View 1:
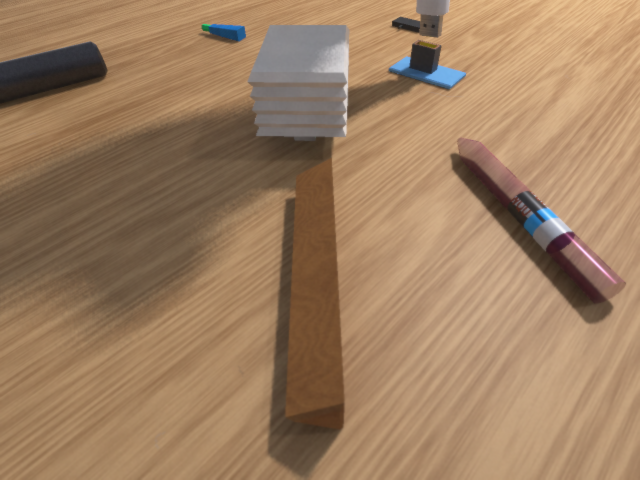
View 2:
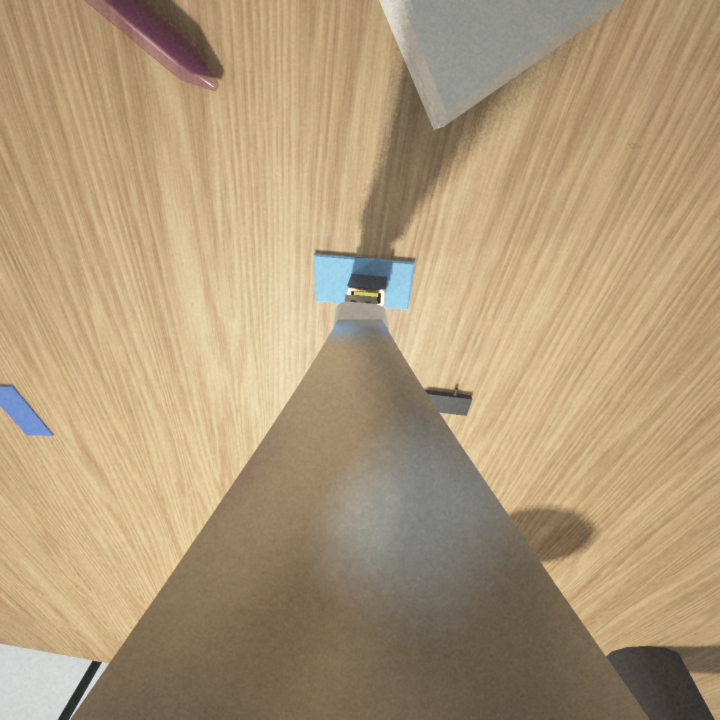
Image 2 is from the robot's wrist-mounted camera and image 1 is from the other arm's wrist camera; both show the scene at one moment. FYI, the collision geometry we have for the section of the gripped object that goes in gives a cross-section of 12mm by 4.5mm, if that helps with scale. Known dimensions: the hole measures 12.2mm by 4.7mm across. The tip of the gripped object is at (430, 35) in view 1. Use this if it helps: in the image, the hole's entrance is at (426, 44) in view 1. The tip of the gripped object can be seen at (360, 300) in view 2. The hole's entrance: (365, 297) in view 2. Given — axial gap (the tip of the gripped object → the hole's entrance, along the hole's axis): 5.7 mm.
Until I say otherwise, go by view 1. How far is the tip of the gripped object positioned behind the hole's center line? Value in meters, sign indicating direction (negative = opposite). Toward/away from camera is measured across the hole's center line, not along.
-0.0013
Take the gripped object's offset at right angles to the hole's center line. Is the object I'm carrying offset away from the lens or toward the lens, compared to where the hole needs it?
It's offset toward the lens.
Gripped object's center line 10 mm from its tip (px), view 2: (360, 312)
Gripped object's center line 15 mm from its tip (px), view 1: (432, 6)
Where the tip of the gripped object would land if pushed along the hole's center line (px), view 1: (428, 45)
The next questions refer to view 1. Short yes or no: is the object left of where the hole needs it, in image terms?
No
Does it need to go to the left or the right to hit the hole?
left
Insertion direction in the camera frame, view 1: [0.03, 0.68, 0.73]
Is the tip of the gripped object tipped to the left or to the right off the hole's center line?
Right
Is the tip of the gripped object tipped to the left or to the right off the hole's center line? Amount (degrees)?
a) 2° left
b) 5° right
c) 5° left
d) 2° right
b
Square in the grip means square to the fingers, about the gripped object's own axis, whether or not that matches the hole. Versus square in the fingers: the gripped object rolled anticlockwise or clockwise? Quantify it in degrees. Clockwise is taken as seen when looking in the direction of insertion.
Clockwise, 5°
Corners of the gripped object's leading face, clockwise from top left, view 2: (345, 294), (376, 296), (375, 307), (344, 305)
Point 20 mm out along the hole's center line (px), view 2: (360, 320)
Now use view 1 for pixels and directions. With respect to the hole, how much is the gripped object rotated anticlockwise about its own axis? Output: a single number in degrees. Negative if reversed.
-2
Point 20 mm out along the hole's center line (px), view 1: (432, 7)
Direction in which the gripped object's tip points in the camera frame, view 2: [0.00, -0.57, 0.82]
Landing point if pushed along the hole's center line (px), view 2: (362, 295)
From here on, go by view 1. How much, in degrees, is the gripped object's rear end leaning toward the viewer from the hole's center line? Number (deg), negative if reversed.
-3
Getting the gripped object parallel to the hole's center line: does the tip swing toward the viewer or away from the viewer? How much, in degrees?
Away, 3°
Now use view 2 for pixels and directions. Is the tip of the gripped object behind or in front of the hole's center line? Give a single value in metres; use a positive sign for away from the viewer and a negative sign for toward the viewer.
-0.0005
